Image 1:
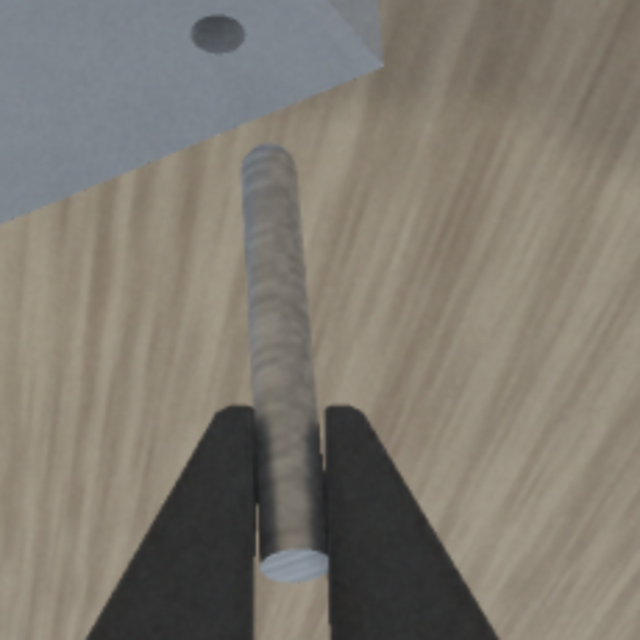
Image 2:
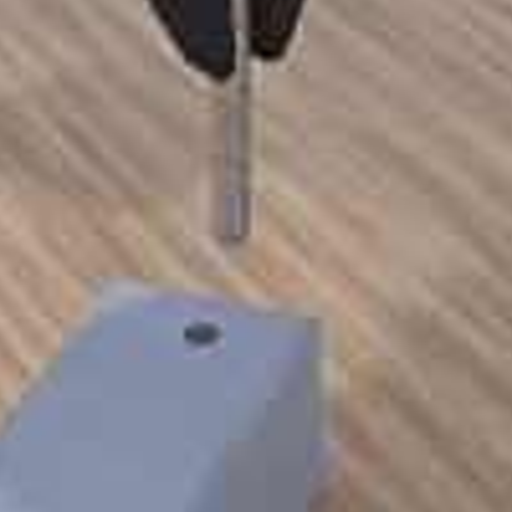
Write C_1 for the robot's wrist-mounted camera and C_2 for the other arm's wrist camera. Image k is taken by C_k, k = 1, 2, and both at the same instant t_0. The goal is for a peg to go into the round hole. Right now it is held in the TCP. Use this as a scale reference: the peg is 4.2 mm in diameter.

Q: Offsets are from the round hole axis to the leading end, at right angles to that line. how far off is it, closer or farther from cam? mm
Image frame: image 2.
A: farther, 1.2 mm
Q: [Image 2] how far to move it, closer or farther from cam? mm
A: closer, 1.2 mm
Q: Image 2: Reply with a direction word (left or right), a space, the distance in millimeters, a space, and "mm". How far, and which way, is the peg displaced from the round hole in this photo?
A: right 4.0 mm
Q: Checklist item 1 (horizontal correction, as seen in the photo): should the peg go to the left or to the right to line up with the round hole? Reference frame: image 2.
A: Left
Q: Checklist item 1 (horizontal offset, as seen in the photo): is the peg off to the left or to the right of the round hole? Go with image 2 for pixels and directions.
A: Right
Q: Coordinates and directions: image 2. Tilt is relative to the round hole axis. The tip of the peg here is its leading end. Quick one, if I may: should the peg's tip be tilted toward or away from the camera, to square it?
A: Away
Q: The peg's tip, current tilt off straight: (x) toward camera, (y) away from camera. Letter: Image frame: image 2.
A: x
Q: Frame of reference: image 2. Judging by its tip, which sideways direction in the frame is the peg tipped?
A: Left
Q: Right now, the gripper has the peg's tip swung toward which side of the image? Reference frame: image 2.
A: Left
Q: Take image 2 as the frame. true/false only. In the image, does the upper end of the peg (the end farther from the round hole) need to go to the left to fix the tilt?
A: true
